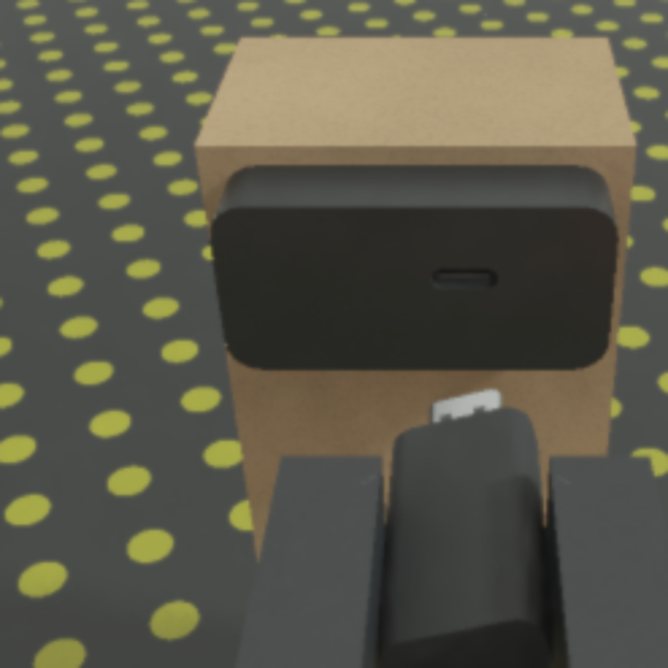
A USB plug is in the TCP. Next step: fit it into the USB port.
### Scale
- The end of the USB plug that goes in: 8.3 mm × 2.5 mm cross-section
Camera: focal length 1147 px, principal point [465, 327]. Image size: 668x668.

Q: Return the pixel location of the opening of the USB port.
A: [464, 278]
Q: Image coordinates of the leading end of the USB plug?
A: [465, 404]
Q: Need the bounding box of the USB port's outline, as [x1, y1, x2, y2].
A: [430, 269, 497, 288]
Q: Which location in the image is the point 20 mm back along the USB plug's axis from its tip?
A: [465, 529]
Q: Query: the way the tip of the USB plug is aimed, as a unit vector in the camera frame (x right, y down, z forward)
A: [0.00, -0.54, 0.84]
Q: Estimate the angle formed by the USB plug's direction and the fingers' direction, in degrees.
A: 0
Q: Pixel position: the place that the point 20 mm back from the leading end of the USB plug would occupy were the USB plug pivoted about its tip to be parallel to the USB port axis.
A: [465, 537]
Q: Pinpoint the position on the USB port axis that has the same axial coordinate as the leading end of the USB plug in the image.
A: [464, 414]
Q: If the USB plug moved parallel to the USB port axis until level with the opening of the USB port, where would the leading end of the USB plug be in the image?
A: [465, 269]
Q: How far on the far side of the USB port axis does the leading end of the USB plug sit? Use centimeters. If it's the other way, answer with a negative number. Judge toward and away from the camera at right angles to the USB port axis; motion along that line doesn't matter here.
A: -0.14
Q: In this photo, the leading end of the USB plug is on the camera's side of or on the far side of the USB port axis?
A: camera's side
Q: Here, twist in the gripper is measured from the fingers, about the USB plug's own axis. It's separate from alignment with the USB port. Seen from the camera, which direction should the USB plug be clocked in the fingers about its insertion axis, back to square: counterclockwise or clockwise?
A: clockwise
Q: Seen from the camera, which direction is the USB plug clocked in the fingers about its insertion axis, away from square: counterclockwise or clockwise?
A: counterclockwise
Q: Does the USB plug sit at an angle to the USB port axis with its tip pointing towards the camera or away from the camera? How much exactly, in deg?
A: 3 degrees away
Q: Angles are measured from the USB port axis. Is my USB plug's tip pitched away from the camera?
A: Yes.
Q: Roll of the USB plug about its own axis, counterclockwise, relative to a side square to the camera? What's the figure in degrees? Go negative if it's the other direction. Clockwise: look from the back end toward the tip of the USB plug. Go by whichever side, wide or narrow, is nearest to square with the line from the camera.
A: +16
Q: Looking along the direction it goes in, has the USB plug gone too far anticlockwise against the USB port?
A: Yes
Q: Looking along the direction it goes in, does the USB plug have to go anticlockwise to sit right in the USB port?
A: No
